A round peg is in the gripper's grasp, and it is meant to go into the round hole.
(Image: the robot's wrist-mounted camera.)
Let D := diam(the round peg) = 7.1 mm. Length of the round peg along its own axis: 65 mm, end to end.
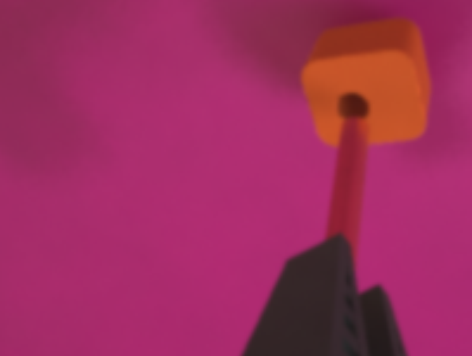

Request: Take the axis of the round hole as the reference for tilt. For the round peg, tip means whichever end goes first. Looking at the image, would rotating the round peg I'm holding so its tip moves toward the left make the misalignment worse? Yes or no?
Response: Yes
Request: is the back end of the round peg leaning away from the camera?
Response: yes
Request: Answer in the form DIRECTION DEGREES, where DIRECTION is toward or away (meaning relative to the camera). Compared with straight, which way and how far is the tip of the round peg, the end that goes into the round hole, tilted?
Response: toward 10.8
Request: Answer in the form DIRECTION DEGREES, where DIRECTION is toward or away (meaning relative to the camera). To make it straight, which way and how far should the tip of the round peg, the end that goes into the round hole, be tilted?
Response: away 10.8
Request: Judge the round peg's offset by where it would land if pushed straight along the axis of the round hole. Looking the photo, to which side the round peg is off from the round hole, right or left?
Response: Right
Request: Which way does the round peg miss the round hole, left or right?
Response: right
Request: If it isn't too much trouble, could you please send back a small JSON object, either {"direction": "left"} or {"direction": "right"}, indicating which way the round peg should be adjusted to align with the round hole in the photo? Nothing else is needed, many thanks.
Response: {"direction": "left"}
